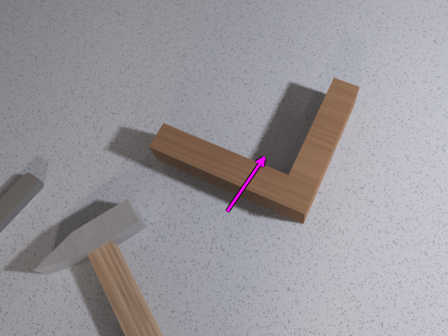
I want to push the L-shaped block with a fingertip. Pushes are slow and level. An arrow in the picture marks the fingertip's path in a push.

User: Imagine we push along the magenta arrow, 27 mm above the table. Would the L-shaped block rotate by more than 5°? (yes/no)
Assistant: no
